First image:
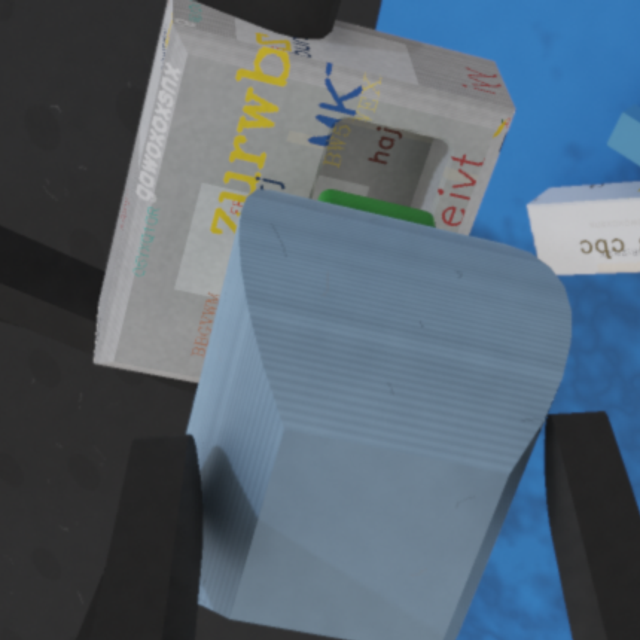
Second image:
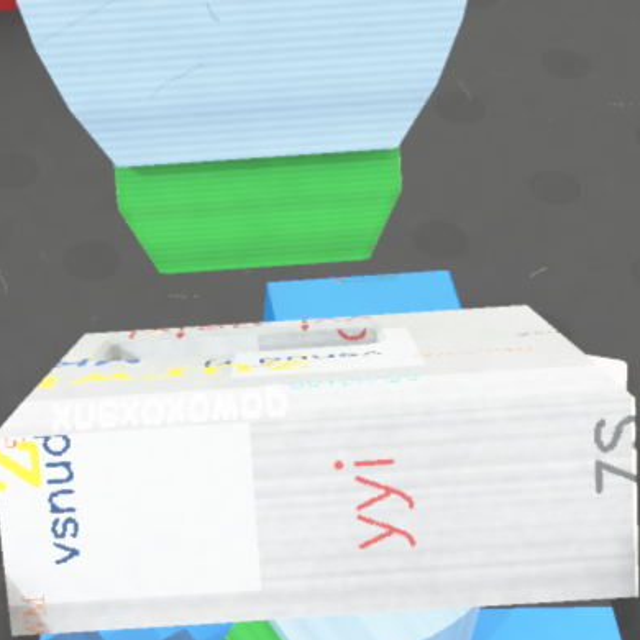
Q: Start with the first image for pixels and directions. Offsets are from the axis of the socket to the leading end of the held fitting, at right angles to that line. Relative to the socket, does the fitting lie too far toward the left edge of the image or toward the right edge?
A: It lies too far toward the left edge.
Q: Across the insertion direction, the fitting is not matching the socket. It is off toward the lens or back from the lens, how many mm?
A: Back from the lens, 1.4 mm.
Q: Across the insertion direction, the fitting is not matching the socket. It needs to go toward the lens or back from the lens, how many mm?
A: Toward the lens, 1.4 mm.
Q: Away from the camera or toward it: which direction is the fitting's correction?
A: Toward the camera.
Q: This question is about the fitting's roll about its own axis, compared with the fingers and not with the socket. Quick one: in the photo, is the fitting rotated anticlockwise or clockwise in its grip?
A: It's rotated clockwise in its grip.
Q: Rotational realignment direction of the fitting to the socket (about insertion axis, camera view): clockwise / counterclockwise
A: clockwise
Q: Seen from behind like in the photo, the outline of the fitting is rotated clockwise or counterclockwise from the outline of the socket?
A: counterclockwise
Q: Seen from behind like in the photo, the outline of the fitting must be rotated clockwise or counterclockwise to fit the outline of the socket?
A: clockwise
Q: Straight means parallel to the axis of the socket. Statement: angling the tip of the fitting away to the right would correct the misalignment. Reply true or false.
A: false
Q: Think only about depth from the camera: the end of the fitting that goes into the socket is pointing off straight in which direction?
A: Away from the camera
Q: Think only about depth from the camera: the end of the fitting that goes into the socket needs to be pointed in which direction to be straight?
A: Toward the camera
